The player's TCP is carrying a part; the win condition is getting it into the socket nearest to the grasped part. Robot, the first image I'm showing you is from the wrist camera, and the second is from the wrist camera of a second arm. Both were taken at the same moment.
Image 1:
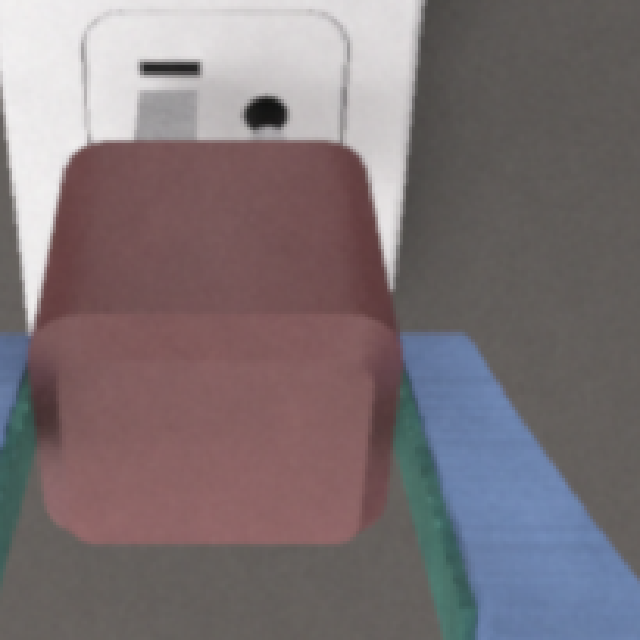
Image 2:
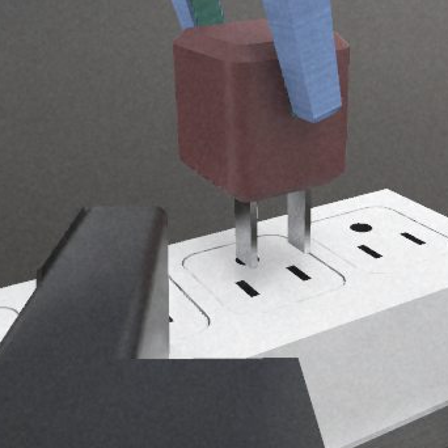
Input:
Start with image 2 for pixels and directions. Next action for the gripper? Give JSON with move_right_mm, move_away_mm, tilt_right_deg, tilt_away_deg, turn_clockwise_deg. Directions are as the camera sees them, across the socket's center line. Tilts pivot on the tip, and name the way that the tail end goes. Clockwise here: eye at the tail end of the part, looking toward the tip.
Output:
{"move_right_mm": 0.0, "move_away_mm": 0.0, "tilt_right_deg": 0, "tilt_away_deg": 0, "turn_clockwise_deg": 0}
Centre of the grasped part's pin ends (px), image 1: [215, 143]
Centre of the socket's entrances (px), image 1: [215, 115]
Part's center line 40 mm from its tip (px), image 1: [215, 405]
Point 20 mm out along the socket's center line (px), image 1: [215, 219]
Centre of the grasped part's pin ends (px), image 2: [260, 246]
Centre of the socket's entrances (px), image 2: [260, 270]
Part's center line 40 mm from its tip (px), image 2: [258, 60]
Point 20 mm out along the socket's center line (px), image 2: [259, 185]
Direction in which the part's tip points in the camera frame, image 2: [0.04, 0.93, 0.37]
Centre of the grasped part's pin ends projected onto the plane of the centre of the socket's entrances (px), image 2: [260, 270]
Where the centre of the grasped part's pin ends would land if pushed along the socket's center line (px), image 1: [215, 115]
